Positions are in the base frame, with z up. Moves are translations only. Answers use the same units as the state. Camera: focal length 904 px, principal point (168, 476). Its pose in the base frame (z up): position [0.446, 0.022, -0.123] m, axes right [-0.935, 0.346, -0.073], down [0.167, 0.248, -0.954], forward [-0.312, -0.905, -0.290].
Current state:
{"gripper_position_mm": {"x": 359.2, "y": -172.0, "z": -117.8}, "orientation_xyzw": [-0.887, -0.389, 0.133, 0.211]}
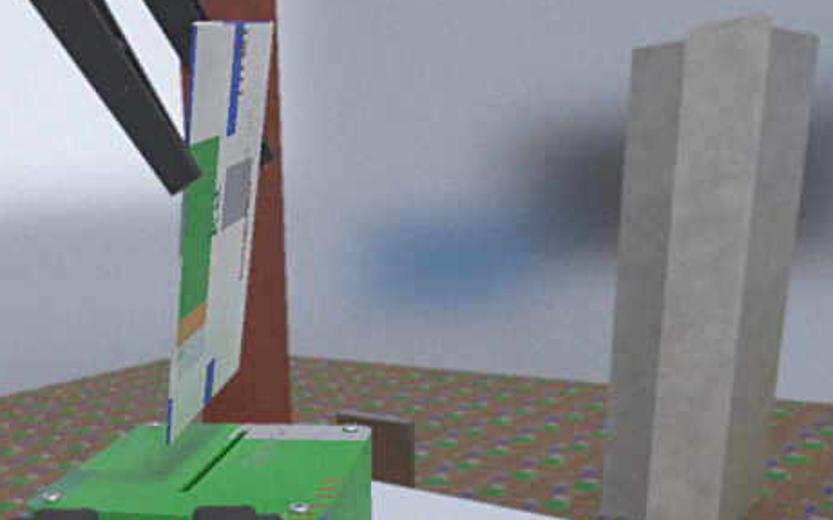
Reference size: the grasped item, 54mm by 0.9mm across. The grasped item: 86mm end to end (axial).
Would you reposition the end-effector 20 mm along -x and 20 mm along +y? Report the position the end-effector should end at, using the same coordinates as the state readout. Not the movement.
{"x": 339.2, "y": -152.0, "z": -117.8}
